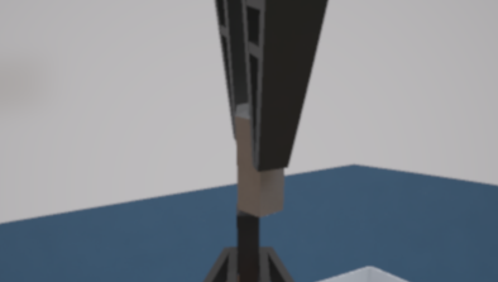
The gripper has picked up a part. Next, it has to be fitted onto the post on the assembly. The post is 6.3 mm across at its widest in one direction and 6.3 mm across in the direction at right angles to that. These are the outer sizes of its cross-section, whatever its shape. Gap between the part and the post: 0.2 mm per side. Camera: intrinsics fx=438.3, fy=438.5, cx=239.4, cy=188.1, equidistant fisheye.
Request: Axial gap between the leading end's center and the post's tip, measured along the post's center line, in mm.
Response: 1.0 mm

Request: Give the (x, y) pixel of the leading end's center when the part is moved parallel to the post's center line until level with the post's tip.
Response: (260, 206)

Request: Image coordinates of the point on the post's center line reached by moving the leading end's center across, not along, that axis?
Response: (247, 203)

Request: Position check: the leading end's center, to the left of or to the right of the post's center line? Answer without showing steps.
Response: right

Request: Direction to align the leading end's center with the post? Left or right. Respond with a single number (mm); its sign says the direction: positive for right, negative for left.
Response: -3.5

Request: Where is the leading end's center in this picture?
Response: (260, 203)

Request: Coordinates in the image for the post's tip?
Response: (247, 206)

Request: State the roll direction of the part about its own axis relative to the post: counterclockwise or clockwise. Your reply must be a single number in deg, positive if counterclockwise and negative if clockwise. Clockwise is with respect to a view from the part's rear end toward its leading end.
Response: -3

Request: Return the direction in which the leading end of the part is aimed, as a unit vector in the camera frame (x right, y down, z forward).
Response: [0.02, 0.85, 0.53]
